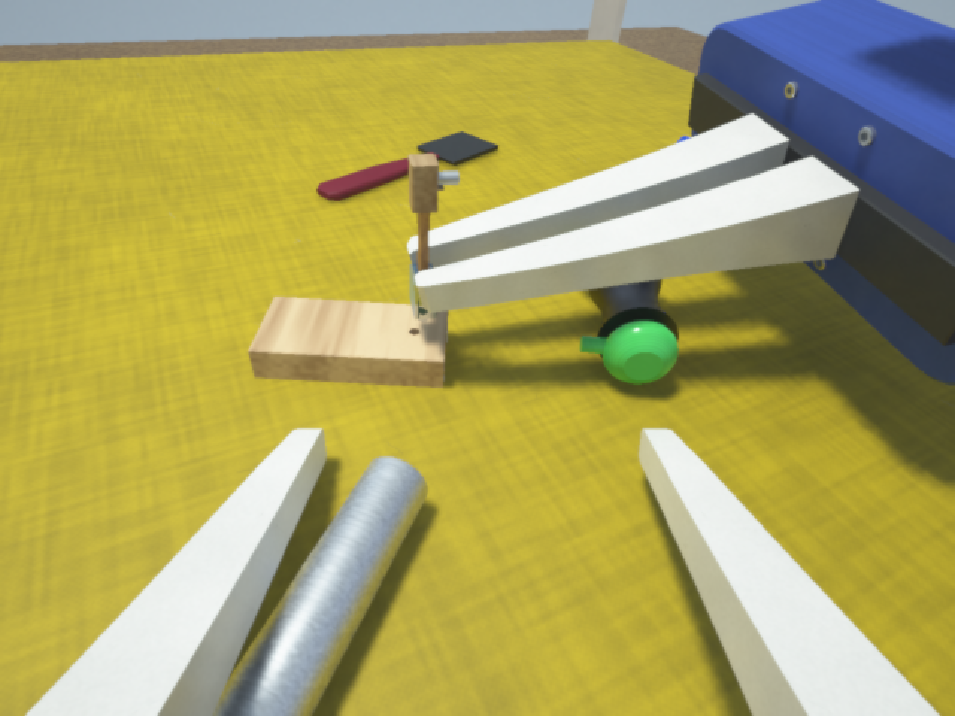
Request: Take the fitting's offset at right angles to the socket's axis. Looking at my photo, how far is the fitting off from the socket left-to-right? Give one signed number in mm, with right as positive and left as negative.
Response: +2.7 mm

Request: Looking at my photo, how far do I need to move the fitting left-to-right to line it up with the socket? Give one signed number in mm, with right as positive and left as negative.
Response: -2.7 mm

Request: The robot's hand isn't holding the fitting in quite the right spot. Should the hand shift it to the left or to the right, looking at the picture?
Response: It should shift it to the left.

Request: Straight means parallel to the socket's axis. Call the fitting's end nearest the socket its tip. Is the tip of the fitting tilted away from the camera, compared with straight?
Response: Yes

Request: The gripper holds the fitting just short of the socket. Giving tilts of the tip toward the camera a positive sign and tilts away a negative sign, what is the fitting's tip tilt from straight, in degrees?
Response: -2°
